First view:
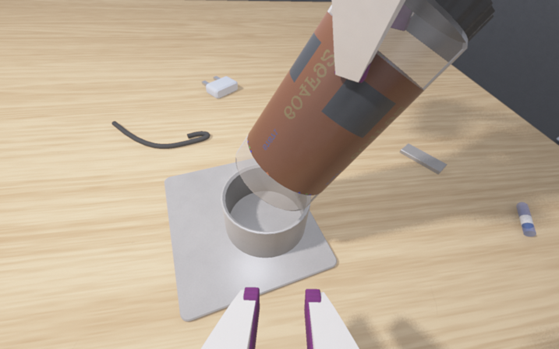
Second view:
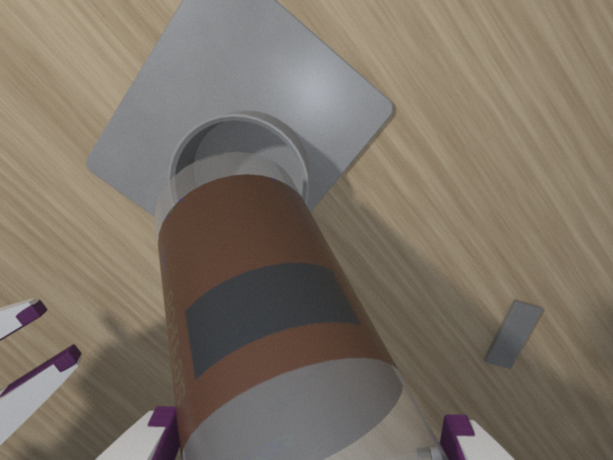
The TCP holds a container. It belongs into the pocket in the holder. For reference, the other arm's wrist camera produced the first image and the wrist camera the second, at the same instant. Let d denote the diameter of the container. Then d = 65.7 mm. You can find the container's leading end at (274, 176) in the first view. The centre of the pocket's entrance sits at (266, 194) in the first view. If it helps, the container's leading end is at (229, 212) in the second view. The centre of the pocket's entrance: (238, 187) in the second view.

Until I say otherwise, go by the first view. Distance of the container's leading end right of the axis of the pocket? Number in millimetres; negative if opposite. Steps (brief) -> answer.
Leading end at (274, 176), pocket at (266, 194)
Gap along the axis ≈ 25.3 mm
Pushed straight in, it lands at (273, 197)
Its miss has a component of 6.9 px right
Scale that way ≈ 1.23 px/mm
Offset = 6.9 / 1.23 = 5.6 mm
Final answer: +5.6
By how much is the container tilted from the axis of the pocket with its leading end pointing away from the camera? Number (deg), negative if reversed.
-8
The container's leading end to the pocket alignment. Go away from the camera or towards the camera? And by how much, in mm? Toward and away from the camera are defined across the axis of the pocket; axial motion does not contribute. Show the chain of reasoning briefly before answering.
The first view: leading end at (274, 176), pocket at (266, 194)
The second view: leading end at (229, 212), pocket at (238, 187)
Let g be the gap along the axis, d the offset away from the first view's camera, and s the offset to the right in the first view
s ≈ 5.6 mm
In the first view it looks 13.5 mm out along the axis: 0.63 g + 0.78 d - 0.02 s = 13.5
In the second view it looks 11.5 mm out along the axis: 0.28 g - 0.91 d + 0.31 s = 11.5
Solving: g = 25.3 mm, d = -3.0 mm
Final answer: 3.0 mm away
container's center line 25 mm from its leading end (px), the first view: (293, 152)
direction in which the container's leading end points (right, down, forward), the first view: [-0.54, 0.65, 0.53]
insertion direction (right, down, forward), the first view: [-0.05, 0.68, 0.73]
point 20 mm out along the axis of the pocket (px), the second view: (230, 197)
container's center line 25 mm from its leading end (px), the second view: (241, 248)
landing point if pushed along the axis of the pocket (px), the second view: (239, 199)
